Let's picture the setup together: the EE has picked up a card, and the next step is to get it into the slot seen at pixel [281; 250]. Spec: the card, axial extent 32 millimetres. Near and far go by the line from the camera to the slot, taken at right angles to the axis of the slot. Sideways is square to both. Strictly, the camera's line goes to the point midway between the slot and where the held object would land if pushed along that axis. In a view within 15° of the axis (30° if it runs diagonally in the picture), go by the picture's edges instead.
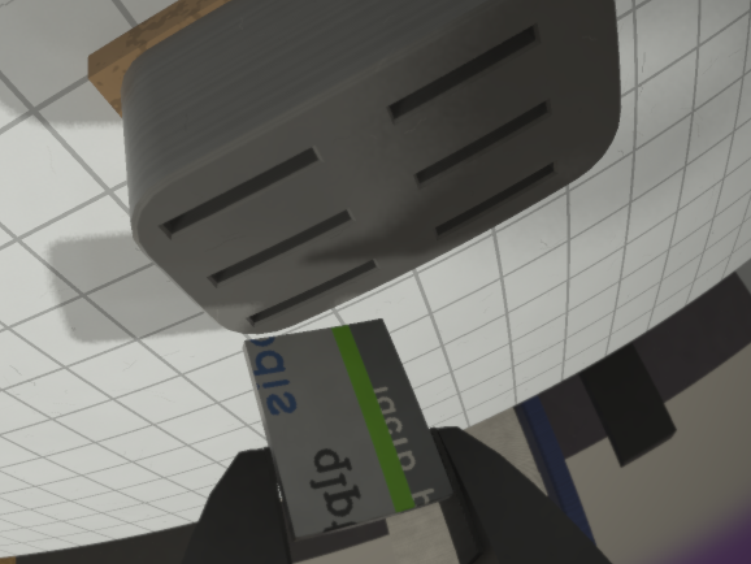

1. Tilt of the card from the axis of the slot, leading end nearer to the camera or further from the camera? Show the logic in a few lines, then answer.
If it were straight, the card would be seen about 59° from end-on
It's seen about 61° from end-on
Its back end leans 61 - 59 = 2° further from the camera, so its leading end points nearer to the camera
So: Nearer
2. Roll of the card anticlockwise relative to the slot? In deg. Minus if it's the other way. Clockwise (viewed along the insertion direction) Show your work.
Across its leading end, its midline runs from (242, 343) to (380, 321)
Matched to the slot, that would run from (248, 363) to (382, 298)
So it's rolled about 34° clockwise
So: -34
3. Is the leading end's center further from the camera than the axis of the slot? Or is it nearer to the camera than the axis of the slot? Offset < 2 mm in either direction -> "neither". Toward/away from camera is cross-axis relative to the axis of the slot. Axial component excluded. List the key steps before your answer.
Leading end at (314, 332), slot at (281, 250)
Gap along the axis ≈ 11.4 mm
Pushed straight in, it lands at (298, 278)
Its miss has a component of 31.5 px further from the camera
Scale that way ≈ 3.66 px/mm
Offset = 31.5 / 3.66 = 8.6 mm
So: Further
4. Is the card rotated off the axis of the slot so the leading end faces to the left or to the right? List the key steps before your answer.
Leading end at (314, 332)
30 mm back along its center line: (373, 506)
If it were straight, that would be at (361, 508)
The difference has a component of 11.8 px to the right
At about 7.4 px/mm, that's 11.8 / 7.4 = 1.6 mm
Its back end leans asin(1.6 / 30) = 3° that way, so its leading end points to the left
So: Left
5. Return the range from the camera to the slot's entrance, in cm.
9.8 cm
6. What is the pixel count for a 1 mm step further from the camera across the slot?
3.9
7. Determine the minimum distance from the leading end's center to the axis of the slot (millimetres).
8.7 mm
